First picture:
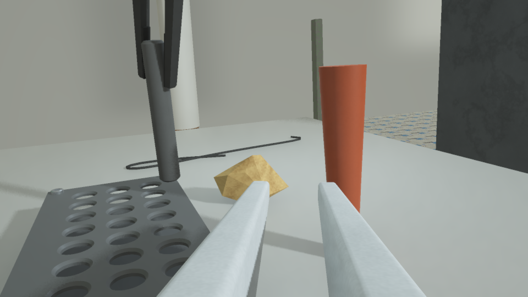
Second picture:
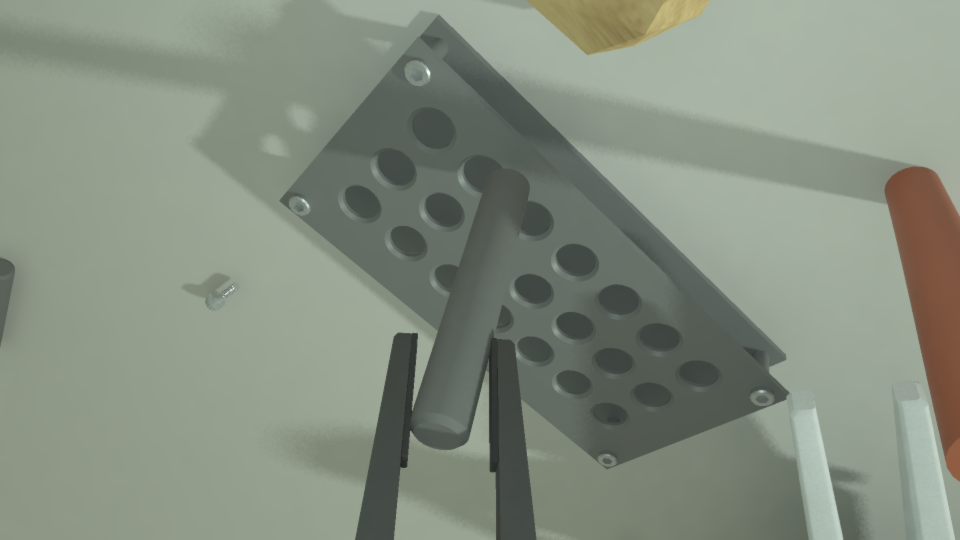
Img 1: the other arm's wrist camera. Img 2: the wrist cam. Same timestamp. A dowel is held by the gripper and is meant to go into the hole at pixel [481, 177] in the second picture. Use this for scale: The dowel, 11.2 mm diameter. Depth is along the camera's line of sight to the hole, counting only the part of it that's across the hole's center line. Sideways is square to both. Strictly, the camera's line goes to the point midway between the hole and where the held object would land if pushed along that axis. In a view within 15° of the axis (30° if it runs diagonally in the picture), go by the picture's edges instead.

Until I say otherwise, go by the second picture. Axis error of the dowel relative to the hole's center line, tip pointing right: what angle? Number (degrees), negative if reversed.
-6
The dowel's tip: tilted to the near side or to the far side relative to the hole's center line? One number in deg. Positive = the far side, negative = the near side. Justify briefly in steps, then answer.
If it were straight, the dowel would be seen about 35° from end-on
It's seen about 39° from end-on
Its back end leans 39 - 35 = 4° to the far side, so its tip points to the near side
Answer: -4
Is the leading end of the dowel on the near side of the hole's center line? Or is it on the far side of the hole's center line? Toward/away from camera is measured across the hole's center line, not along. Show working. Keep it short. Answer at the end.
The second picture: tip at (508, 183), hole at (481, 177)
The first picture: tip at (170, 178), hole at (153, 193)
Let g be the gap along the axis, d the offset away from the second picture's camera, and s the offset to the right in the second picture
s ≈ 7.0 mm
In the second picture it looks -1.8 mm out along the axis: 0.58 g + 0.82 d - 0.03 s = -1.8
In the first picture it looks 6.6 mm out along the axis: 0.95 g - 0.12 d - 0.27 s = 6.6
Solving: g = 8.0 mm, d = -7.6 mm
Answer: near side
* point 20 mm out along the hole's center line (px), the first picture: (149, 158)
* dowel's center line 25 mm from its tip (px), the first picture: (164, 135)
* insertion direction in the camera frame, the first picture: [0.05, 0.97, 0.22]
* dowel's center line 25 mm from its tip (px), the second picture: (489, 251)
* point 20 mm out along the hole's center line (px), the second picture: (460, 219)
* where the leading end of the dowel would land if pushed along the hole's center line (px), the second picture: (515, 167)
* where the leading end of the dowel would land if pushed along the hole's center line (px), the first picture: (171, 192)
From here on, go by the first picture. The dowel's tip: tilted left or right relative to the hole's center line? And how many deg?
1 degree right
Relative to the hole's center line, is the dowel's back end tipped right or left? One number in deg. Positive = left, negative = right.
1
